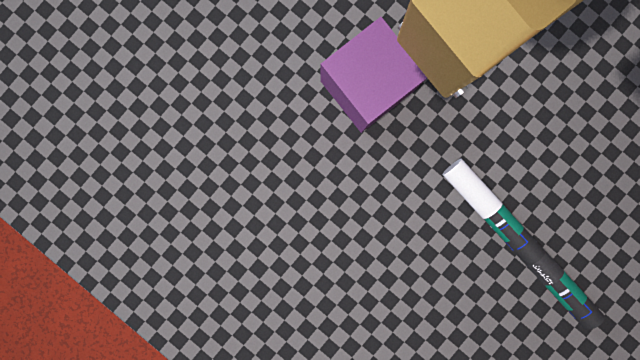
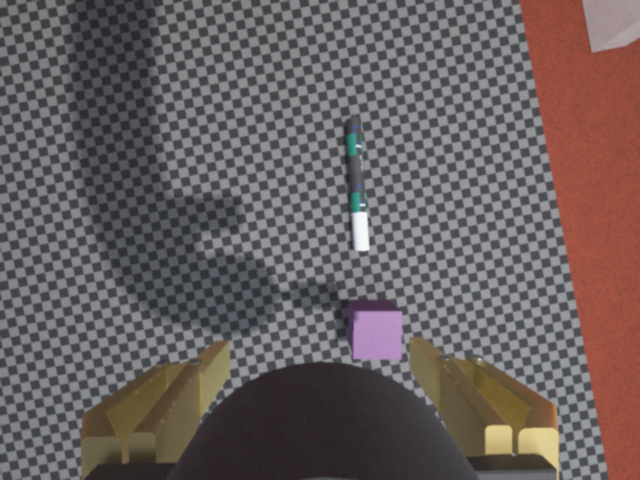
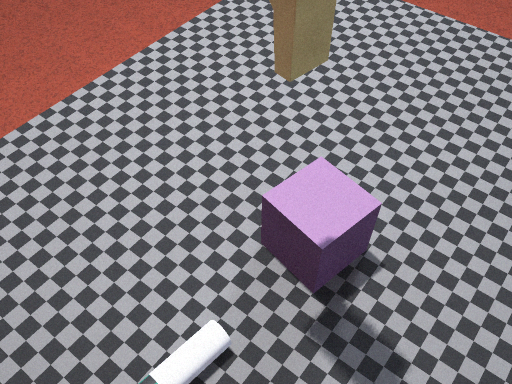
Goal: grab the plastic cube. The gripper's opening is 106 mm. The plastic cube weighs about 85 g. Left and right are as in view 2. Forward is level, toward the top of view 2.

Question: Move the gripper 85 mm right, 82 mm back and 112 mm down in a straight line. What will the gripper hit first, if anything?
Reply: Nothing
